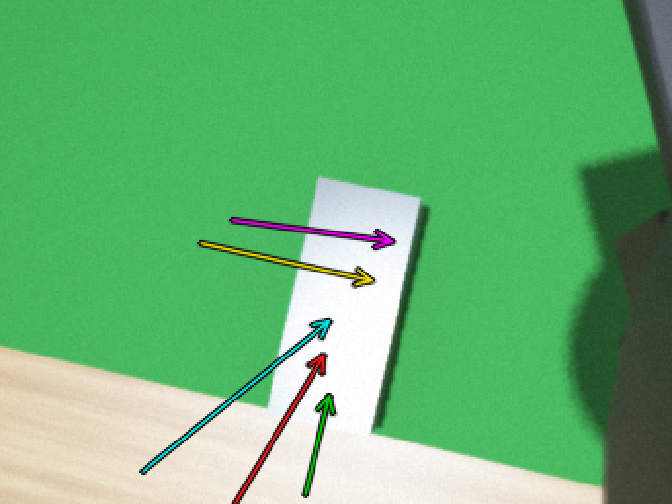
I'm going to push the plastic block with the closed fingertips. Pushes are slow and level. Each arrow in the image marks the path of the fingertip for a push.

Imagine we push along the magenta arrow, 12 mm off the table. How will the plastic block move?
It slides, and turns clockwise by about 45° (seen from above).
